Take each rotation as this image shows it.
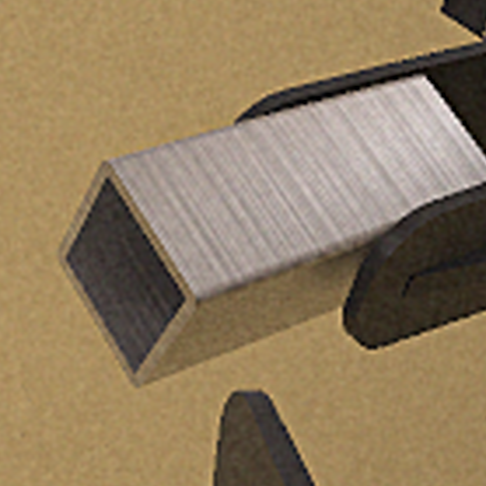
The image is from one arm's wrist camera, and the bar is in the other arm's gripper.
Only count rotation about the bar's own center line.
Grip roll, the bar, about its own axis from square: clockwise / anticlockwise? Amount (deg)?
19° clockwise
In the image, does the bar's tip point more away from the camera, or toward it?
Toward
